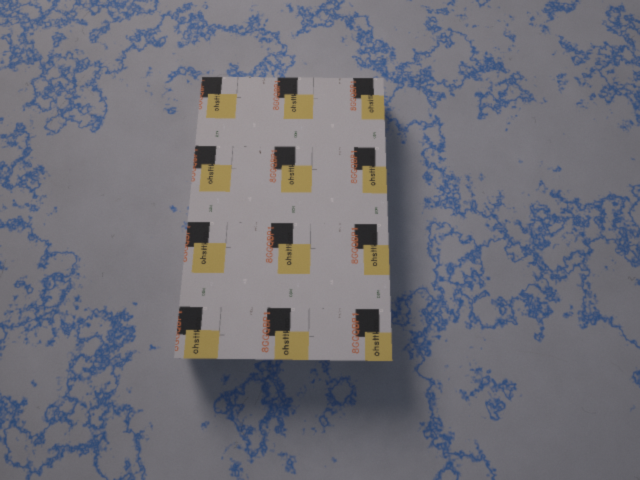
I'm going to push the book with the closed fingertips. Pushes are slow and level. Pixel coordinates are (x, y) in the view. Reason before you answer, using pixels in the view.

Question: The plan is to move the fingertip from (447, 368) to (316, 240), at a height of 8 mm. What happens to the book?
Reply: Center of mass: (289, 210)
Looking along the push, its line passes 2 mm left of the center of mass.
The fingertip meets that side 44° from head-on, so it slides along it, and the force ends up left of the center of mass.
That turns it clockwise.
Answer: It slides, and turns clockwise by about 15° (seen from above).
